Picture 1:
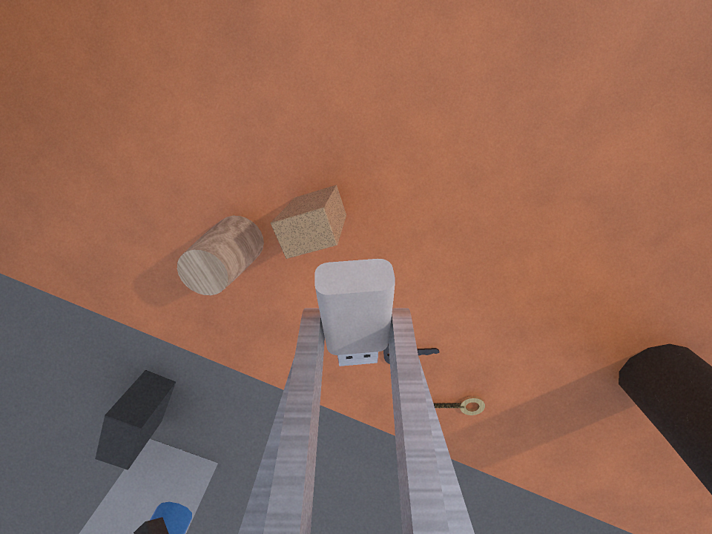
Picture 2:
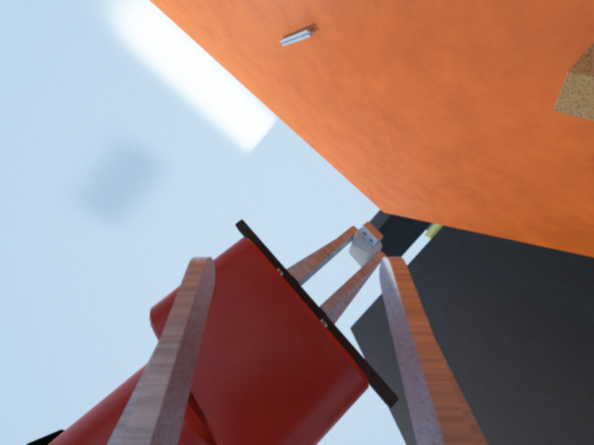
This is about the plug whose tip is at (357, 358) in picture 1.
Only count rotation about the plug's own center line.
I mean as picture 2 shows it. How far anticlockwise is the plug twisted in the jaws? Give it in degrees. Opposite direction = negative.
-5
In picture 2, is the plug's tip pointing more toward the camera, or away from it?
toward
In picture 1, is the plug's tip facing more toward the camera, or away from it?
away
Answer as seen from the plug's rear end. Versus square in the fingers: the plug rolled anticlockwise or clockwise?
anticlockwise
